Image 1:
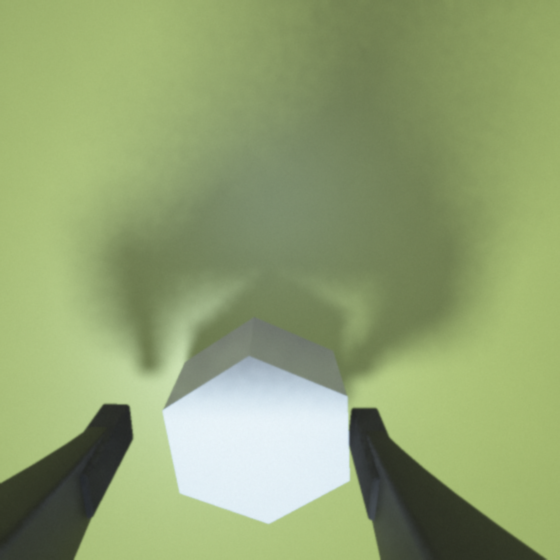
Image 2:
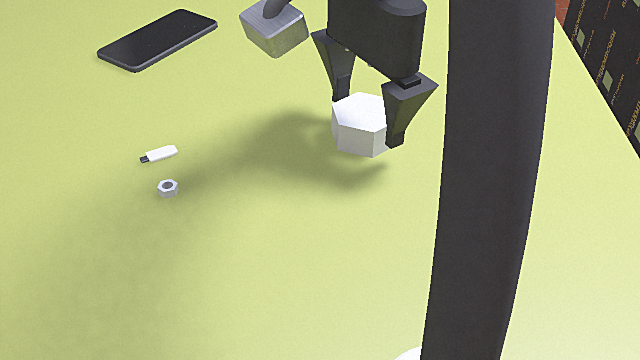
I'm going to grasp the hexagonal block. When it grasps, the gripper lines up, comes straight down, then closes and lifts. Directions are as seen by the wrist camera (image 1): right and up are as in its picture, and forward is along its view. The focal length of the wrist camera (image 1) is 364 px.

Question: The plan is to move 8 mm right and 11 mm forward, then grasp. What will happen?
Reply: It's held firmly, and lifts cleanly.

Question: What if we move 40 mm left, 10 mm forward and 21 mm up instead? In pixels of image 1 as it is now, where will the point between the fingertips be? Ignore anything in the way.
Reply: [140, 359]

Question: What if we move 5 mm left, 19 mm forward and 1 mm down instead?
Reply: [234, 408]

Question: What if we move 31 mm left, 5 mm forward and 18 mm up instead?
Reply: [158, 369]

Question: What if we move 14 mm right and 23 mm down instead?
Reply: [281, 487]
